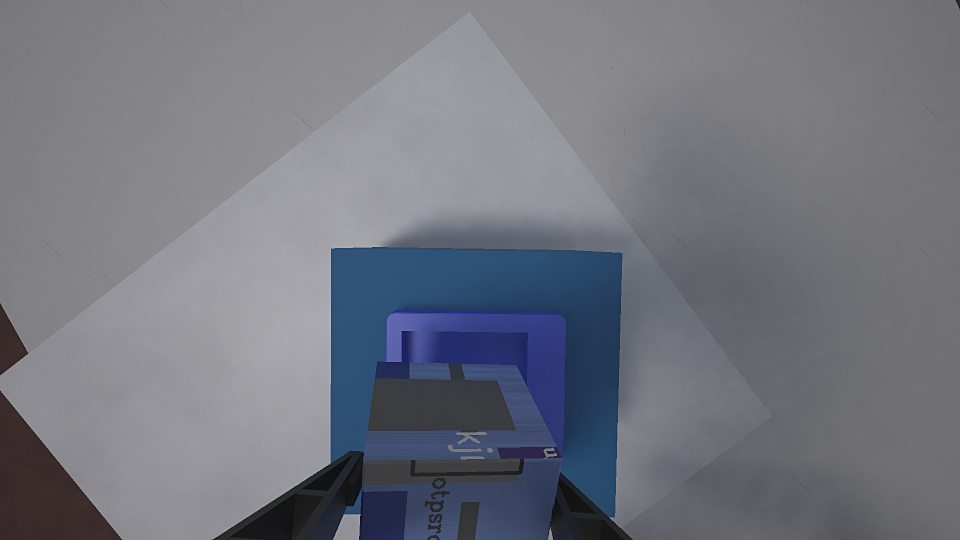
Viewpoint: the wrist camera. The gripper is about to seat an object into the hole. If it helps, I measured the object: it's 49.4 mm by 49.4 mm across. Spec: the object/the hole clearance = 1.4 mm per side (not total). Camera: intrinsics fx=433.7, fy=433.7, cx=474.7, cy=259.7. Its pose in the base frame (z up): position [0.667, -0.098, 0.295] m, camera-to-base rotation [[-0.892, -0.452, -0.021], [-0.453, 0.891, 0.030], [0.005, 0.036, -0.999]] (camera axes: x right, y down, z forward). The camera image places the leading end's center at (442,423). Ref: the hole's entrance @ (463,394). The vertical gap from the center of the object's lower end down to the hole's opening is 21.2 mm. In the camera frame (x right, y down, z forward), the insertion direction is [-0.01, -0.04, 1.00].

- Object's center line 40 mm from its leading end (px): (453,511)
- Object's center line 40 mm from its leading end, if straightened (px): (432,483)
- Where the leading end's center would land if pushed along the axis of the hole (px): (445,402)
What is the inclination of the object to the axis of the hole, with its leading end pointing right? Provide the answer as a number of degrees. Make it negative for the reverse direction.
-10
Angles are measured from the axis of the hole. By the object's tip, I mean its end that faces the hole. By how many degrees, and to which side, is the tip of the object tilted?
10° to the left
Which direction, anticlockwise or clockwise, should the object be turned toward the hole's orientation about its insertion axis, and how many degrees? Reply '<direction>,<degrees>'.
anticlockwise,4
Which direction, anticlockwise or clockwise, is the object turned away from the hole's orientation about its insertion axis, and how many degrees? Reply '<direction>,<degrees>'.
clockwise,4
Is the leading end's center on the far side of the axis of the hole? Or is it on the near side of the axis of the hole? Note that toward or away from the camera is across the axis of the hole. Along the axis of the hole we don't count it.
Far side
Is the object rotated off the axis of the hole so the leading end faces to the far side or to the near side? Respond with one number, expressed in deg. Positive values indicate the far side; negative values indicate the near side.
-12
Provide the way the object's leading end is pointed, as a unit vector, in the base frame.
[0.23, -0.13, -0.97]
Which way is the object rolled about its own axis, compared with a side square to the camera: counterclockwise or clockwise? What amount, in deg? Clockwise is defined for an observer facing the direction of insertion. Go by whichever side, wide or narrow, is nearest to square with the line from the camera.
Clockwise, 11 degrees
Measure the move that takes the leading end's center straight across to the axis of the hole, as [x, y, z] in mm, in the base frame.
[-5.1, -6.6, 0.0]
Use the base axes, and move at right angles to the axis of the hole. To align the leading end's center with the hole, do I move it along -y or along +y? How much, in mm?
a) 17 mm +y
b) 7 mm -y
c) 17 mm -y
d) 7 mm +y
b
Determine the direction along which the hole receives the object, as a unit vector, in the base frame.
[0.00, 0.00, -1.00]
